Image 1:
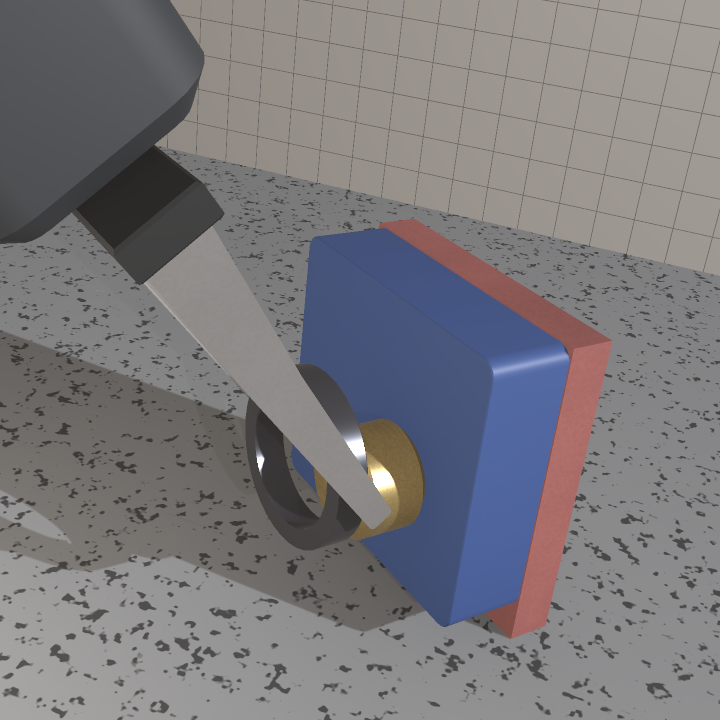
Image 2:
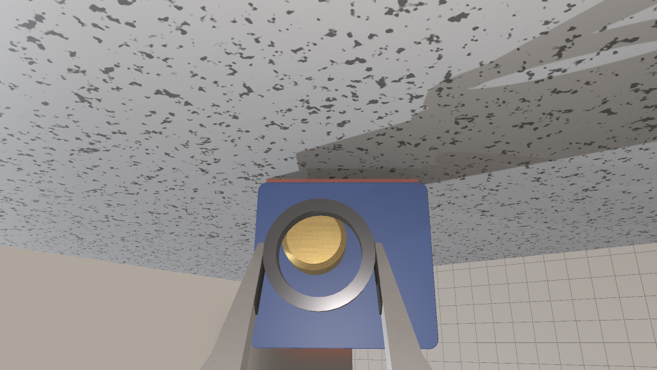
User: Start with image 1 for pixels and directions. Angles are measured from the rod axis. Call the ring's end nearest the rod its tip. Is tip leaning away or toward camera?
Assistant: away
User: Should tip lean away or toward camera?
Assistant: toward
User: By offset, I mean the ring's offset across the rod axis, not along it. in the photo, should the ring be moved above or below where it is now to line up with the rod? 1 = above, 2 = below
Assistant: 2
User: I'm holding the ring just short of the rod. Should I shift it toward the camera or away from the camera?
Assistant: I should shift it away from the camera.
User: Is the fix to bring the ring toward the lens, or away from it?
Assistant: Away from the lens, 3 mm.
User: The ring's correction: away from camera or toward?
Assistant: Away from the camera.
